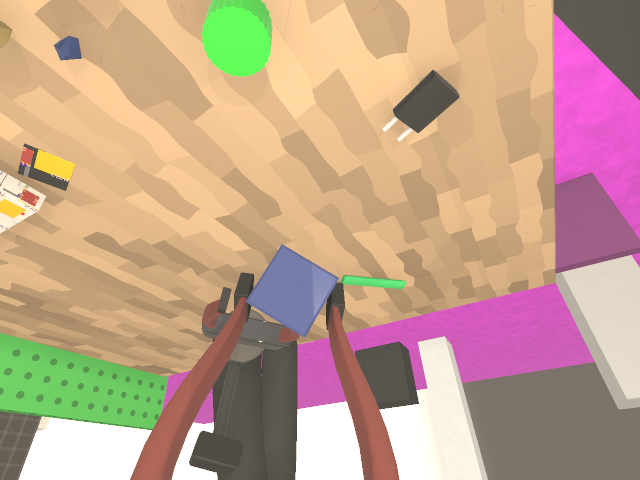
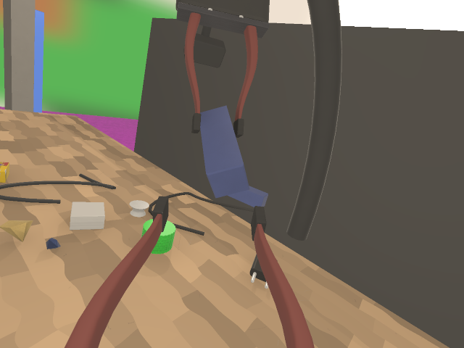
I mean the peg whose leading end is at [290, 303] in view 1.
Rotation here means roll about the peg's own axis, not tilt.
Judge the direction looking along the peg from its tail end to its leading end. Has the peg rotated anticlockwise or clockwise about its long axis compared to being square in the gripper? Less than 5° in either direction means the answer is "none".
clockwise

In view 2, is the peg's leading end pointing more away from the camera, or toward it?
toward
